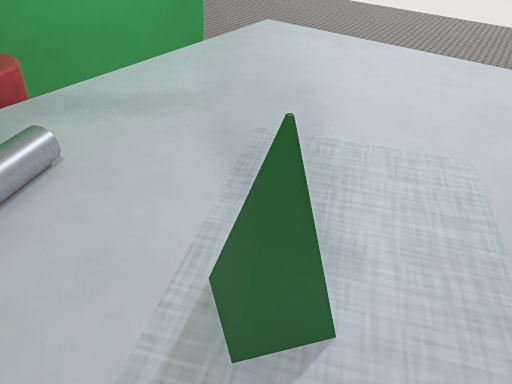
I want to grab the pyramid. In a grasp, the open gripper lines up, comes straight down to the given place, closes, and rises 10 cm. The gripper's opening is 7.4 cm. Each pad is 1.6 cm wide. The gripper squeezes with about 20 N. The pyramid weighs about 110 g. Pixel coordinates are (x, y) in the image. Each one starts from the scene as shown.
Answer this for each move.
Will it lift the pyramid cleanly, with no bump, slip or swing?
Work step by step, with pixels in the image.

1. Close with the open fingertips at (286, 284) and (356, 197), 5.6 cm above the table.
Way in: clear.
The fingers overlap it by 2.3 cm from their tips.
They meet a corner or a slope.
That's too steep for friction to hold.
Answer: No

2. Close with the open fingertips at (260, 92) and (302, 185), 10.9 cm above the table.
Way in: clear.
The fingers overlap it by 0.6 cm from their tips.
Width at the pads: 0.5 cm
Once gripped, the pads press on it about 15° from head-on.
Weight: about 110 g
Center of mass: (272, 268), 0.0 cm horizontally from the middle of where it's gripped
The pads can hold that.
Answer: Yes

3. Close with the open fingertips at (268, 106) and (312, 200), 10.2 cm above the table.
Way in: clear.
The fingers overlap it by 1.3 cm from their tips.
Width at the pads: 0.8 cm
Once gripped, the pads press on it about 15° from head-on.
Weight: about 110 g
Center of mass: (272, 268), 0.0 cm horizontally from the middle of where it's gripped
The pads can hold that.
Answer: Yes

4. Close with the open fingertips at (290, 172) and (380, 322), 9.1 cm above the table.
Way in: a finger hits the pyramid at (287, 116).
Answer: No

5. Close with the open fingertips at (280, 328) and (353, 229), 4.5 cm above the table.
Way in: clear.
The fingers overlap it by 1.7 cm from their tips.
They meet a corner or a slope.
That's too steep for friction to hold.
Answer: No
